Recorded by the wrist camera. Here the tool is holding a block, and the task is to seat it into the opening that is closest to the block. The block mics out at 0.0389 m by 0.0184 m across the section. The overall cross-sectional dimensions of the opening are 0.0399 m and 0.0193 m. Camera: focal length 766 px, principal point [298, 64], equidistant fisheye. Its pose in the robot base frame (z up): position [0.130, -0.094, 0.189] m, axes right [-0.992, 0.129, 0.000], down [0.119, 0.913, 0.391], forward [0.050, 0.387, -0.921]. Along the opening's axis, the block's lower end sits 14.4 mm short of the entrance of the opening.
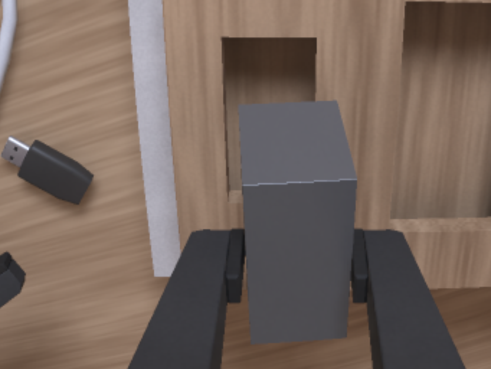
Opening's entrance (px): [269, 125]
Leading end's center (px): [288, 185]
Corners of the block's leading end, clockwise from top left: [238, 104], [336, 100], [330, 253], [245, 258]
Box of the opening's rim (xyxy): [221, 37, 316, 204]
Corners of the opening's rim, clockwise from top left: [221, 37], [316, 37], [313, 204], [227, 203]
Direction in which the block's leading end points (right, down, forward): [-0.09, -0.48, 0.87]
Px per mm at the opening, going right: 4.7
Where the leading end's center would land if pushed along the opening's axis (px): [288, 149]
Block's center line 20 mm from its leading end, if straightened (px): [286, 245]
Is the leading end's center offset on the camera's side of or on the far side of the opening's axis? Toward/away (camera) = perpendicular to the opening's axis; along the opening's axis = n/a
Far side
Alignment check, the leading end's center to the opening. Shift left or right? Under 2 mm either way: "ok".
Left
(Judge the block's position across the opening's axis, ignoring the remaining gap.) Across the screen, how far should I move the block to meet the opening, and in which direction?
4.4 mm to the left
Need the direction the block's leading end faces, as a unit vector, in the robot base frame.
[0.08, -0.12, -0.99]
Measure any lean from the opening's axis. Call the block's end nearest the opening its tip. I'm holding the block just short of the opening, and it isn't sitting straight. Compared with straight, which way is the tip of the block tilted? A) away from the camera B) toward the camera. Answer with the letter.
B
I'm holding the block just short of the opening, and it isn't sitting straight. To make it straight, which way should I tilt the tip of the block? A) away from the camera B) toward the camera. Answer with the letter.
A
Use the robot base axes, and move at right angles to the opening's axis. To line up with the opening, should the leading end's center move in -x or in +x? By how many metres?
+x, 0.0032 m
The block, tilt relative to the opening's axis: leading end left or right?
Left
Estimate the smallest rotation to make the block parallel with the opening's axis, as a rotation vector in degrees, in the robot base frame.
[7, 5, 0]
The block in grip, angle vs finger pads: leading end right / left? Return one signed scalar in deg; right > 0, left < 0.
-5
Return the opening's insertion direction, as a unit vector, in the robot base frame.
[0.00, 0.00, -1.00]
